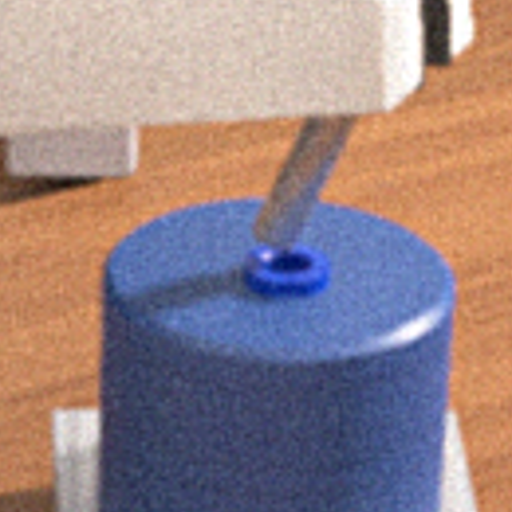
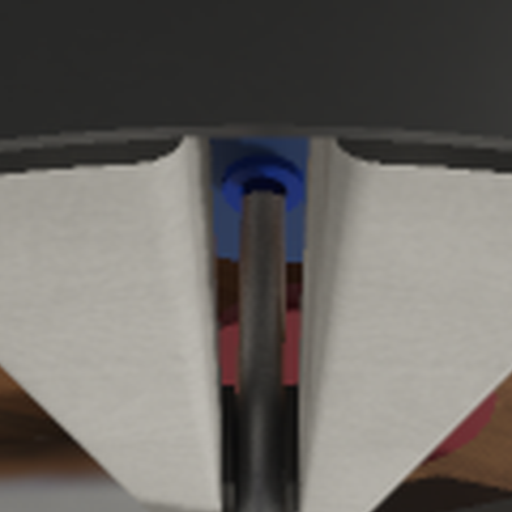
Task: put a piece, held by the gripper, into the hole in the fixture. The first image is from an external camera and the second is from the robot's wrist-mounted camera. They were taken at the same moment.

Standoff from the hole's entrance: 3.3 mm
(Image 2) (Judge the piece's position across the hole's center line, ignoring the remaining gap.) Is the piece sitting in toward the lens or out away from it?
in
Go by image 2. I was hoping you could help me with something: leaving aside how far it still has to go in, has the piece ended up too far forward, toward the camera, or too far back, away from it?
forward
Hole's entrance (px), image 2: [263, 192]
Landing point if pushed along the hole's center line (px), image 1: [273, 259]
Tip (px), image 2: [263, 200]
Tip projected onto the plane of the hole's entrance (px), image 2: [263, 183]
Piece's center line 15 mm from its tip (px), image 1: [318, 145]
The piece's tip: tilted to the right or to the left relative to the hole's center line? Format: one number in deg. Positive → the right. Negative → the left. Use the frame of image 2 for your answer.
1
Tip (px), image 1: [274, 235]
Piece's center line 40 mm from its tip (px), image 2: [259, 490]
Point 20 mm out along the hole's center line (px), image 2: [263, 304]
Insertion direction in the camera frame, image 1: [-0.04, 0.88, 0.47]
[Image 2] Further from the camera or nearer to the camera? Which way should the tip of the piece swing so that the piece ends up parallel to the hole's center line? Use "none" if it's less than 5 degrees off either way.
Further
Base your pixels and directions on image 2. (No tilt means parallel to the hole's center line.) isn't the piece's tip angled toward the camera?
yes
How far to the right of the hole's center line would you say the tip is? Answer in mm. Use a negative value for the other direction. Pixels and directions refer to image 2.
0.0
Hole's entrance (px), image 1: [287, 262]
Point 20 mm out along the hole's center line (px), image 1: [293, 118]
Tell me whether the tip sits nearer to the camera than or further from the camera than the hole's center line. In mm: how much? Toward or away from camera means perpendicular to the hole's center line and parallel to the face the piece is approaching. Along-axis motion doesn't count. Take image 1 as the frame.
Further, 0.9 mm
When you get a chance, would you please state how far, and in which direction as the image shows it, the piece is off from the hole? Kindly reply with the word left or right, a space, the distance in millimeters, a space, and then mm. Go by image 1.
left 1.8 mm
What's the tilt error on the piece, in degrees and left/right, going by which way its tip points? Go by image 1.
19° left
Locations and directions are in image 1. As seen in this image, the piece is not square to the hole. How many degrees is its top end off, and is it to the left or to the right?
19 degrees, to the right
